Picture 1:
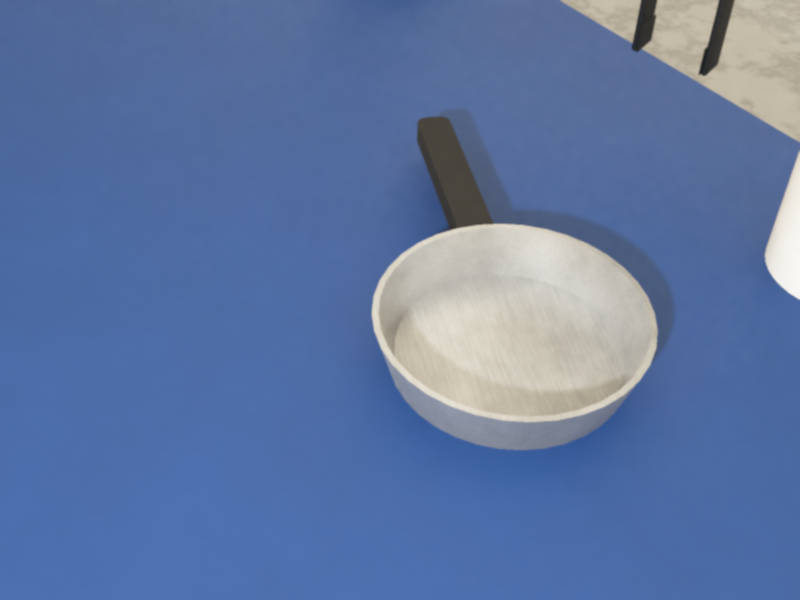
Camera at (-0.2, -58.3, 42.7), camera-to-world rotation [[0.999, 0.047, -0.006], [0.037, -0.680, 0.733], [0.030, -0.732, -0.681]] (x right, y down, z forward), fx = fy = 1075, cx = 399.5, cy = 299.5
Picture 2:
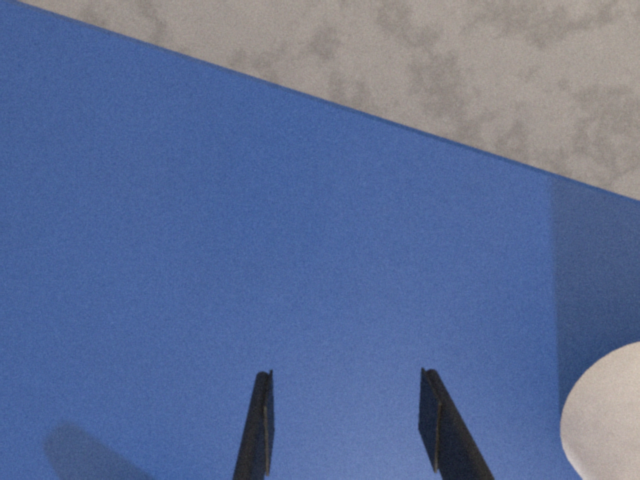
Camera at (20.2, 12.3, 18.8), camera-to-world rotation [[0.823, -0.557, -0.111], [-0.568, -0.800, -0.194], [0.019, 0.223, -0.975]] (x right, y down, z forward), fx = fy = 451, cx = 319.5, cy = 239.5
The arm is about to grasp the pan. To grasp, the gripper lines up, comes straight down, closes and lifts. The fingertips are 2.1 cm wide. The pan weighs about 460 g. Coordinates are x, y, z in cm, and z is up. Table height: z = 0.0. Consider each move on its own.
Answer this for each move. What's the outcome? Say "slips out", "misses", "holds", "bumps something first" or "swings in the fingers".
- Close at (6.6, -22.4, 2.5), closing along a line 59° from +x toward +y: bumps something first
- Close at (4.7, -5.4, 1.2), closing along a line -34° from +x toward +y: bumps something first
